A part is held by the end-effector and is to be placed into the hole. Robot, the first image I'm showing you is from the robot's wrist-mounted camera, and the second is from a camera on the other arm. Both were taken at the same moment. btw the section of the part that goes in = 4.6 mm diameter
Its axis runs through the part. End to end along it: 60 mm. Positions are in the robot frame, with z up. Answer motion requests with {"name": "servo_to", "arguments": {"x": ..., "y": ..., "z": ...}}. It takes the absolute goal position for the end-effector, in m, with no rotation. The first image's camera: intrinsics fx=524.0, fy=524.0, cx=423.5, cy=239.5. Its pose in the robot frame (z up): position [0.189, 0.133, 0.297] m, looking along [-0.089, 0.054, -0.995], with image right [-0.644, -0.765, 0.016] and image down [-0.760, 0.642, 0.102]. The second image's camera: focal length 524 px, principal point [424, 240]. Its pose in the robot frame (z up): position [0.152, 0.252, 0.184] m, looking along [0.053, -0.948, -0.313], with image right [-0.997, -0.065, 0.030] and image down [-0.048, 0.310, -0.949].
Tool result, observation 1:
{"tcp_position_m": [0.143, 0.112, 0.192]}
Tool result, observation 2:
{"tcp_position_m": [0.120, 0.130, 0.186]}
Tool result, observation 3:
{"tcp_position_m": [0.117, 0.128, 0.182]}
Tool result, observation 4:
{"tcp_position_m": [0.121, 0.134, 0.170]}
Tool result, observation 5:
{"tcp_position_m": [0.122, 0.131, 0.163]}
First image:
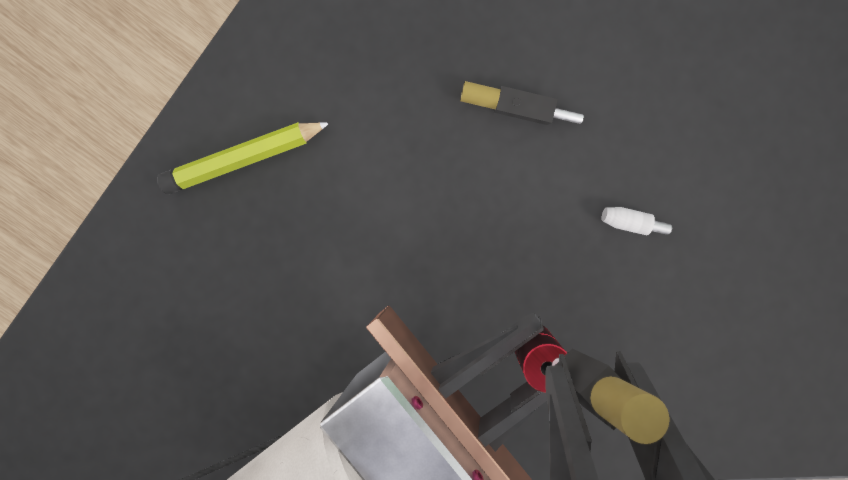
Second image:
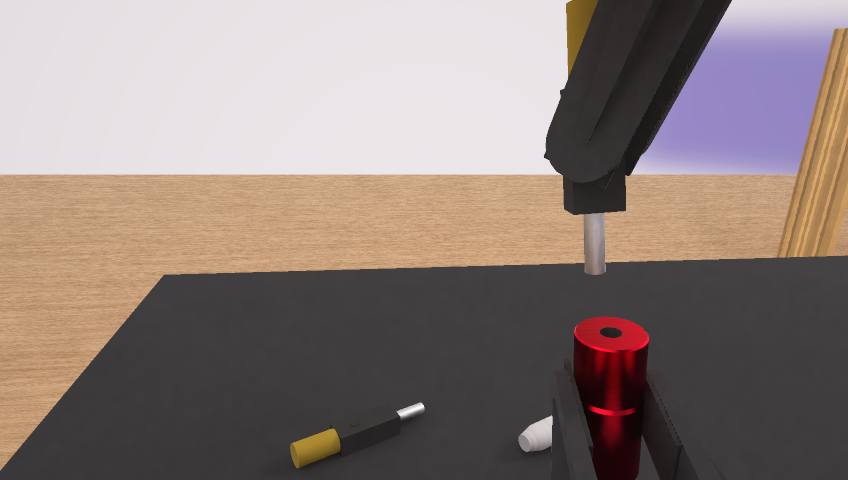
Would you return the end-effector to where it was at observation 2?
{"name": "servo_to", "arguments": {"x": 0.120, "y": 0.130, "z": 0.186}}
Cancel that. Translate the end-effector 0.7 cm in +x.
{"name": "servo_to", "arguments": {"x": 0.129, "y": 0.131, "z": 0.163}}
